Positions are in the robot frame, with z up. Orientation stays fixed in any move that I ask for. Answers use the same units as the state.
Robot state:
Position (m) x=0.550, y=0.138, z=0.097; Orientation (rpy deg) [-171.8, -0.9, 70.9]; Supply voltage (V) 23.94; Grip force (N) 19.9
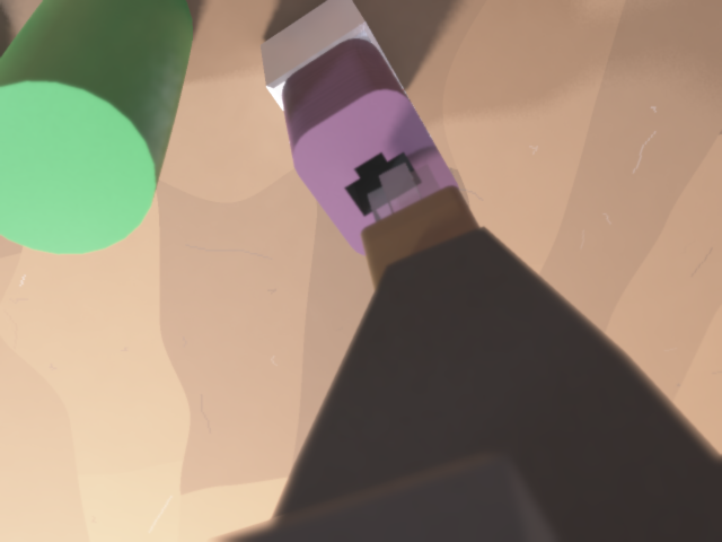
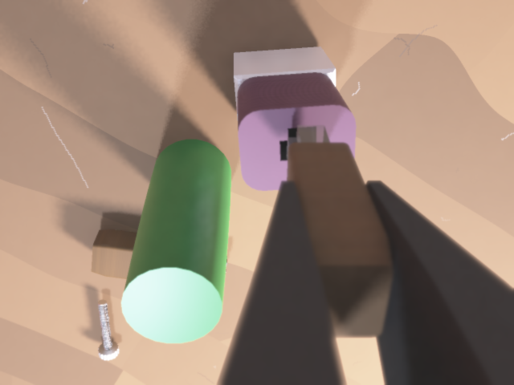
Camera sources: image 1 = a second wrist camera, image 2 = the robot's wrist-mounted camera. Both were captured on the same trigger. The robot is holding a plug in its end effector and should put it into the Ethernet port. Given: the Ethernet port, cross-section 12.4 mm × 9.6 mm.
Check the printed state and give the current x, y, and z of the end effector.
x=0.550, y=0.138, z=0.097

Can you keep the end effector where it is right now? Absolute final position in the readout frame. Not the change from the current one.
x=0.550, y=0.138, z=0.097

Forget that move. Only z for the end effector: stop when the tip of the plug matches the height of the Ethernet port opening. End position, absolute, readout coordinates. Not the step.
x=0.550, y=0.138, z=0.093
